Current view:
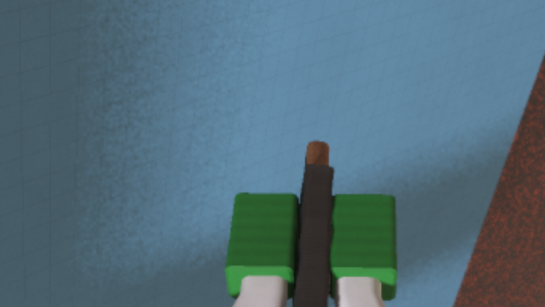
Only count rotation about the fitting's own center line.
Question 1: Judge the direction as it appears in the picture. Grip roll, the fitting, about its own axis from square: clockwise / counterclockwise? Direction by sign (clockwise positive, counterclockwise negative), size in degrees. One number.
8
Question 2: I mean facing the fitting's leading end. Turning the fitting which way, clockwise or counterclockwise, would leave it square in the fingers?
clockwise
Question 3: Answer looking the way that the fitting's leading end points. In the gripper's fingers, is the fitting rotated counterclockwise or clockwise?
clockwise
